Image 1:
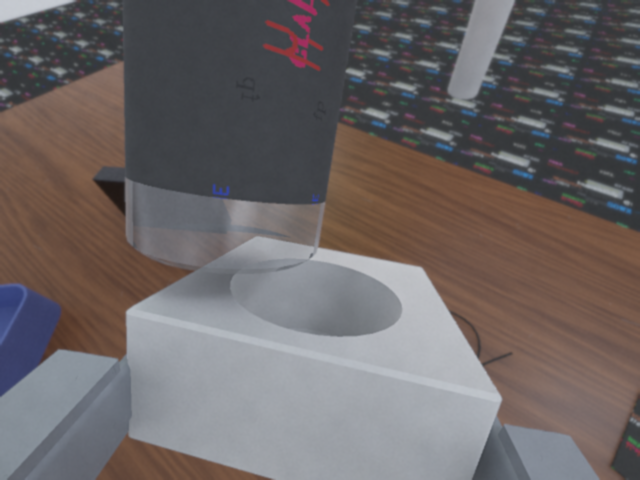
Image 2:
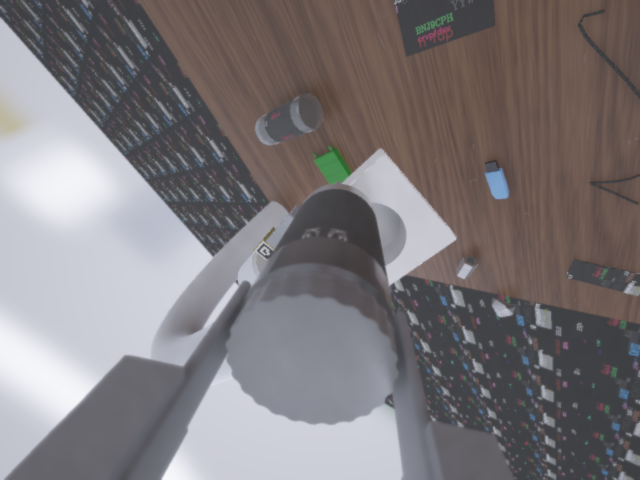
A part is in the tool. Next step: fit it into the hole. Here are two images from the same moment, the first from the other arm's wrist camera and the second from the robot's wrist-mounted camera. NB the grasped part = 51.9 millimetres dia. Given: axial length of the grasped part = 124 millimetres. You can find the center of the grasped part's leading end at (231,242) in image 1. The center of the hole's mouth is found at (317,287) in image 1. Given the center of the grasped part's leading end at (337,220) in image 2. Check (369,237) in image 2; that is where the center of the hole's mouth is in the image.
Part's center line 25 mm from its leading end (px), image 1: (238,157)
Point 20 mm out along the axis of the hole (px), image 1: (327,225)
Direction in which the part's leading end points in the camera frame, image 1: [-0.15, 0.96, 0.24]
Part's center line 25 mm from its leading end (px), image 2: (334,234)
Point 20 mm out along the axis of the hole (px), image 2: (370,249)
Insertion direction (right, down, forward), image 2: [0.12, -0.40, 0.91]
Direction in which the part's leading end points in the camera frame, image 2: [0.12, -0.40, 0.91]
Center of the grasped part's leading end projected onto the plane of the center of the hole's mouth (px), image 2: (338,215)
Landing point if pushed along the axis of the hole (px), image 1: (228,276)

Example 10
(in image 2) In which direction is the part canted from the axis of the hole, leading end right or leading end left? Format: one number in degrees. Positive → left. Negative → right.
0

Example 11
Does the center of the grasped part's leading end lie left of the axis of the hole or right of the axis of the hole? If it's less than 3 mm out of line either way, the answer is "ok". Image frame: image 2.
Left

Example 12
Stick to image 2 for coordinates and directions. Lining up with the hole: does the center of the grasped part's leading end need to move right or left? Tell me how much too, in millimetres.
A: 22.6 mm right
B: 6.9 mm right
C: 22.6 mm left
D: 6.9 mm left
A
